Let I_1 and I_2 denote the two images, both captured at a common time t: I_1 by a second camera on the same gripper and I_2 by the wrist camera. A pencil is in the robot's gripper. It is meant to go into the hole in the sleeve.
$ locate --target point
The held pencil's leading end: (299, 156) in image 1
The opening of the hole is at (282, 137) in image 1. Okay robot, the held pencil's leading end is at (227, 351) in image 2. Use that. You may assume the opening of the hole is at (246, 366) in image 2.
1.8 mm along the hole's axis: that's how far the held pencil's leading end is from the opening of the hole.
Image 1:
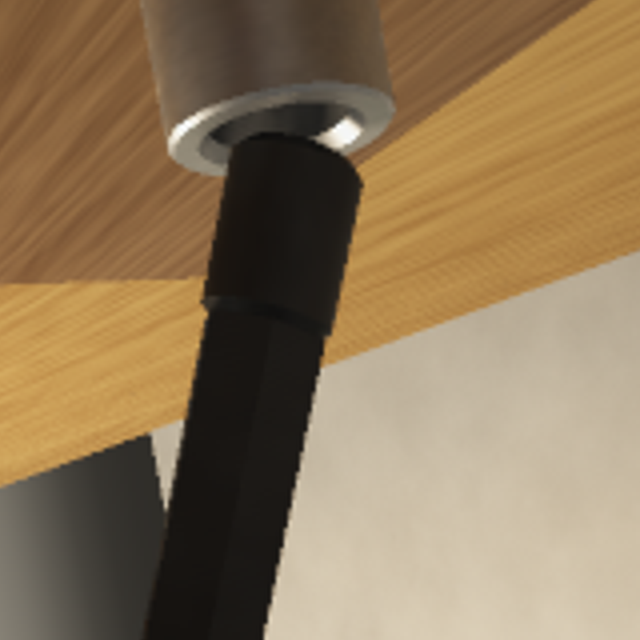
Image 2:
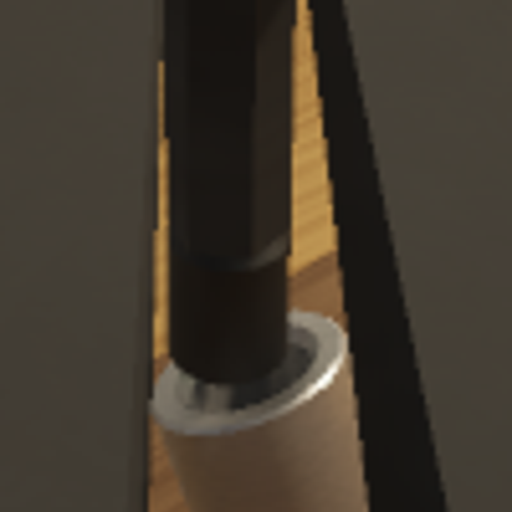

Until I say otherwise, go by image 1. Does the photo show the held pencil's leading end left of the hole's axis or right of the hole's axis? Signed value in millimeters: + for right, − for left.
1.1

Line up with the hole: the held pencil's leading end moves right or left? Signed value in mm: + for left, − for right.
1.1

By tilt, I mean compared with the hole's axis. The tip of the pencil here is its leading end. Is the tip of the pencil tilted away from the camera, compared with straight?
Yes

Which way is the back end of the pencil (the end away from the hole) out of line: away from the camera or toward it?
Toward it

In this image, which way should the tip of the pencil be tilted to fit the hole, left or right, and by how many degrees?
Left, 22 degrees

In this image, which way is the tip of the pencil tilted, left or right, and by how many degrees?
Right, 22 degrees

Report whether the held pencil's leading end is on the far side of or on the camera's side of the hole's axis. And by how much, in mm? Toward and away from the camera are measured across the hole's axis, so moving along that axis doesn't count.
Camera's side, 0.4 mm

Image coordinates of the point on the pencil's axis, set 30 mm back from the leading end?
(224, 527)

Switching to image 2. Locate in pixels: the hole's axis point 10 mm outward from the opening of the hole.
(210, 266)

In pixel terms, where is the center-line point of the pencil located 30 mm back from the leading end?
(229, 58)

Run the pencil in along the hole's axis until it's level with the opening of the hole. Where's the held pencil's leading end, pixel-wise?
(234, 369)

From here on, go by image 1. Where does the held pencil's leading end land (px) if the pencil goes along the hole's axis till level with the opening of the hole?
(295, 132)
